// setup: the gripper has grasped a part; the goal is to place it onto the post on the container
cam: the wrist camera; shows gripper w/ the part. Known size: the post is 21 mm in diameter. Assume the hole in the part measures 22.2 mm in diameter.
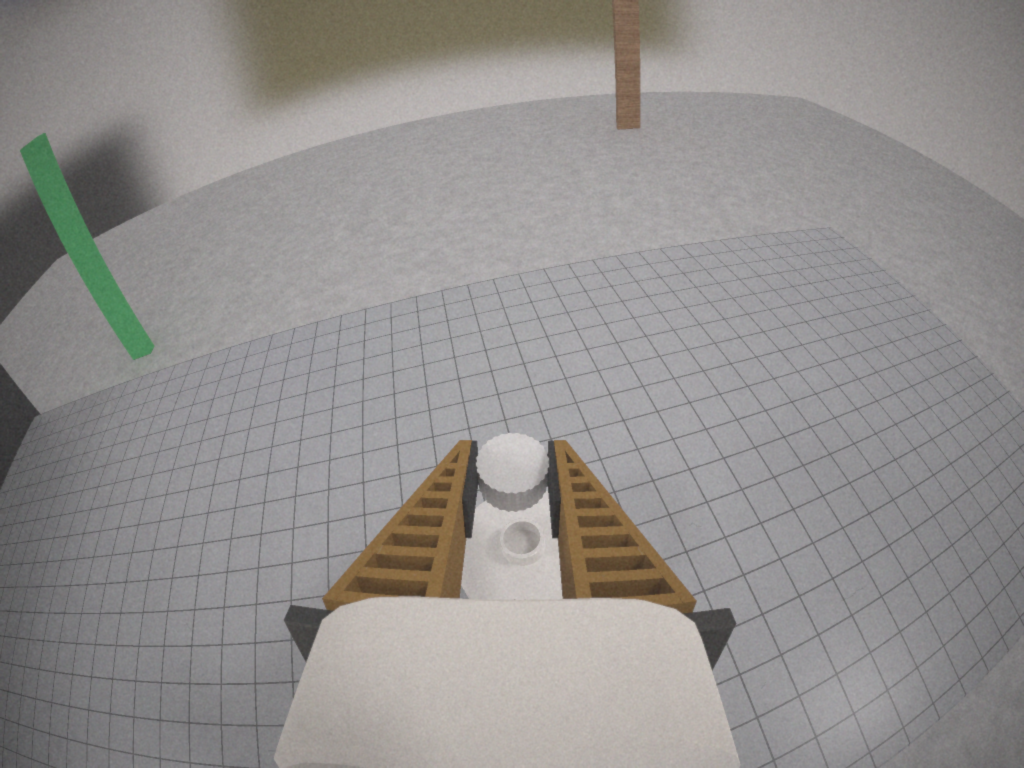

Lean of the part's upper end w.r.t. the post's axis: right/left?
right

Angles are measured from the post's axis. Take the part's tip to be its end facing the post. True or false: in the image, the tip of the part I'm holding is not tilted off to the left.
False

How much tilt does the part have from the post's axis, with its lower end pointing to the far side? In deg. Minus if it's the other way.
2

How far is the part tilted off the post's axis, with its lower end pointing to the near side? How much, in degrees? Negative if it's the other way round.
-2

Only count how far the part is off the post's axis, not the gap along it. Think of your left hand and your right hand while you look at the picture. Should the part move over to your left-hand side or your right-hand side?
It should move over to the left-hand side.

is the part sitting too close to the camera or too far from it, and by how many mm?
too far from the camera, 1.3 mm

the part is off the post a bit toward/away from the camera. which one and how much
away, 1.3 mm

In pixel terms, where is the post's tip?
[521, 537]

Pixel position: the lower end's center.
[513, 481]

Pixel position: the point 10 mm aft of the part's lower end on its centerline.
[512, 467]

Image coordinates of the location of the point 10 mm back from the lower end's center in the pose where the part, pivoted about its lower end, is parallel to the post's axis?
[510, 466]

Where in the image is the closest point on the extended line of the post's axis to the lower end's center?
[510, 484]

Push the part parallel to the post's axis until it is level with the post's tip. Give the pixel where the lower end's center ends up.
[523, 534]
